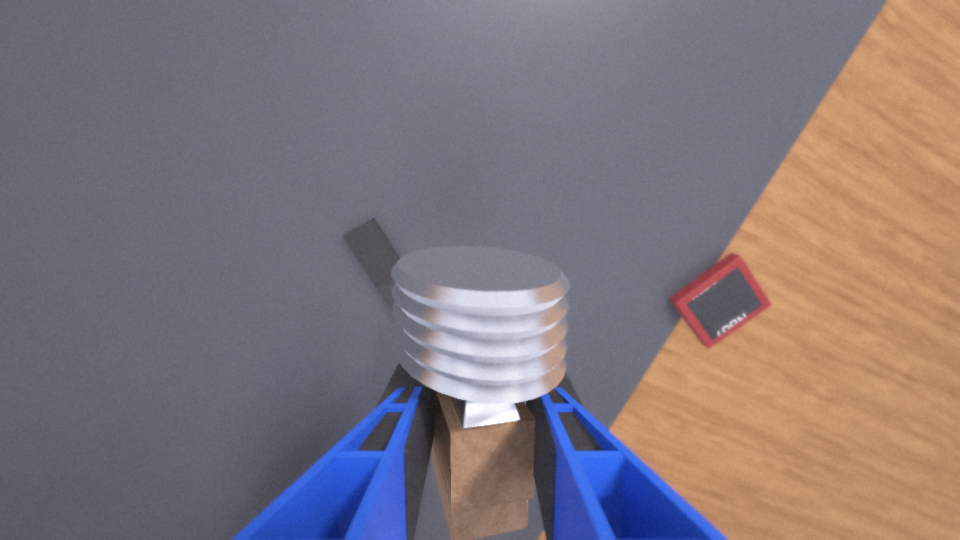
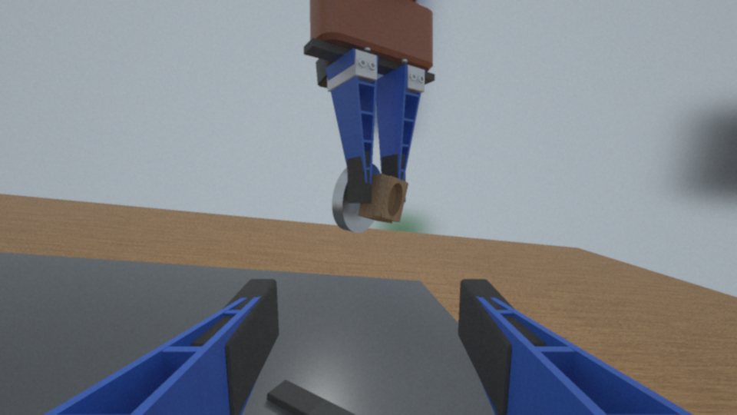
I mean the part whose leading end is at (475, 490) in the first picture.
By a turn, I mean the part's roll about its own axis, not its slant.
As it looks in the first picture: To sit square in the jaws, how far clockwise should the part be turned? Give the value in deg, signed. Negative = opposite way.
+15
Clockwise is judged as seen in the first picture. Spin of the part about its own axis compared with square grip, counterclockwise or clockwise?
counterclockwise
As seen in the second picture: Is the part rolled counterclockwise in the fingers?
no
